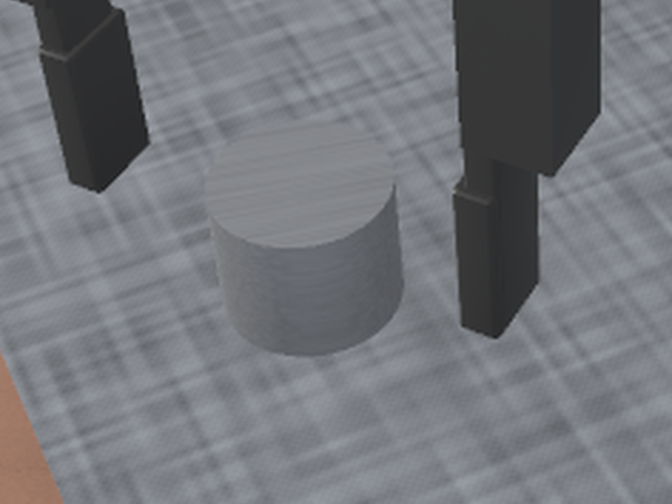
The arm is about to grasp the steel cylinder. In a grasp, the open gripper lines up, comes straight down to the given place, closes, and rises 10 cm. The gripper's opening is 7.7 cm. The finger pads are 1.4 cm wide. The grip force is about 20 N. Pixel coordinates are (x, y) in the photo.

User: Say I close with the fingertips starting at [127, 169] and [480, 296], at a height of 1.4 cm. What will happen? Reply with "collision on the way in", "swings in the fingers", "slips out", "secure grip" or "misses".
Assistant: secure grip
